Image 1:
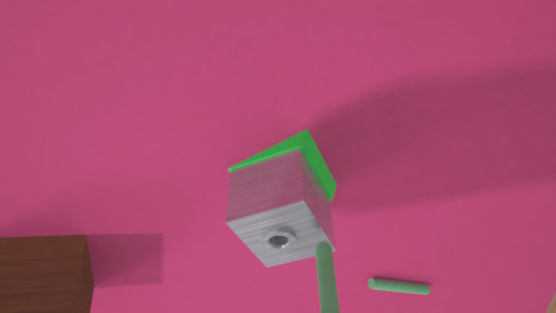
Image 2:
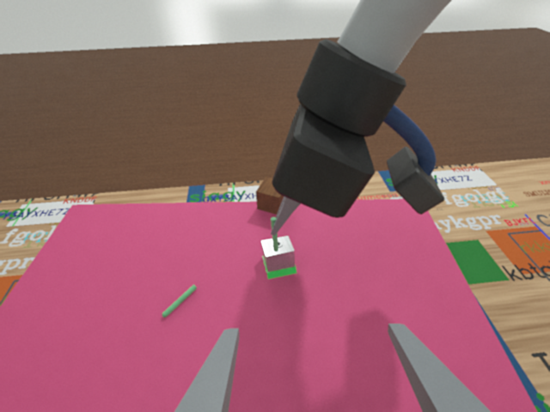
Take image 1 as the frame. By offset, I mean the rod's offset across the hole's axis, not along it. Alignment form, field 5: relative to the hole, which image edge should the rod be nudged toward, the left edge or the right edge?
Left edge
